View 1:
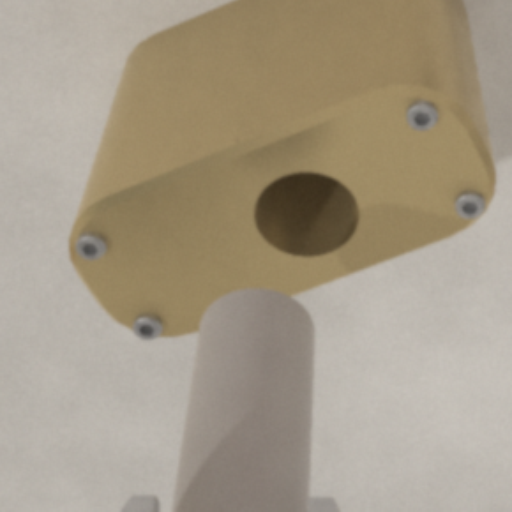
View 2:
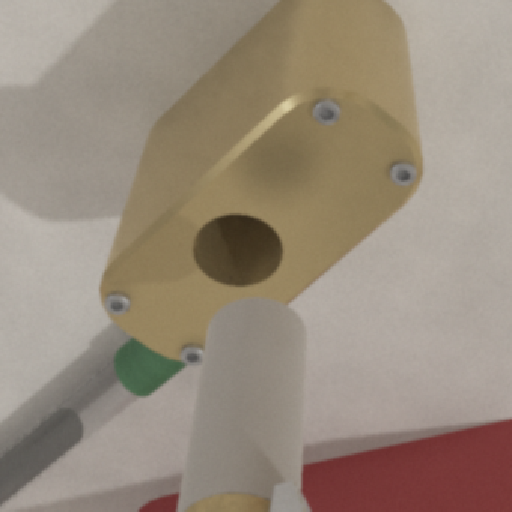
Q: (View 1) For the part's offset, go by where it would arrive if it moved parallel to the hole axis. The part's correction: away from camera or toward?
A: Toward the camera.

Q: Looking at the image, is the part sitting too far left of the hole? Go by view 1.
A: Yes

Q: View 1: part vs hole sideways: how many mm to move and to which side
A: 5.3 mm, right

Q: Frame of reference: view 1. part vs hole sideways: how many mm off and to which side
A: 5.3 mm, left
